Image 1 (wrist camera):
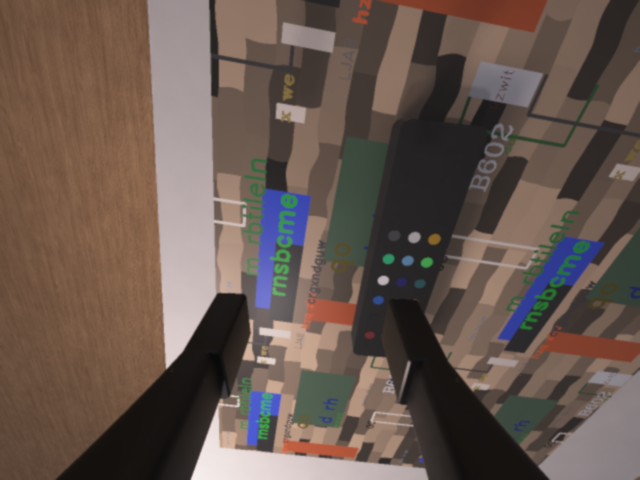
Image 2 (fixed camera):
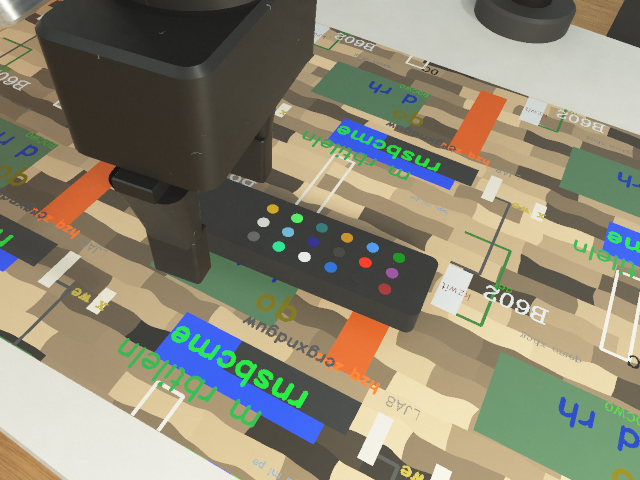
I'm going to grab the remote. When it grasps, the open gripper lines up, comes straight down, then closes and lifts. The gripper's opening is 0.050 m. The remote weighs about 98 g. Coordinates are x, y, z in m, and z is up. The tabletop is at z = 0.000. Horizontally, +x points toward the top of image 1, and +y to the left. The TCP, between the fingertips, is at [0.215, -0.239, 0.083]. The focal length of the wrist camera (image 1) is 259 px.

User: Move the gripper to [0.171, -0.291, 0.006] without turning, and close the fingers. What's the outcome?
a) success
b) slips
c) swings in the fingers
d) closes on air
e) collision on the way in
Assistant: a

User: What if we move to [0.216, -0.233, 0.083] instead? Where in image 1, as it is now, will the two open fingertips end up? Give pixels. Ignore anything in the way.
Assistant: [232, 312] and [368, 317]

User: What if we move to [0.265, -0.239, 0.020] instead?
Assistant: [269, 150] and [369, 154]
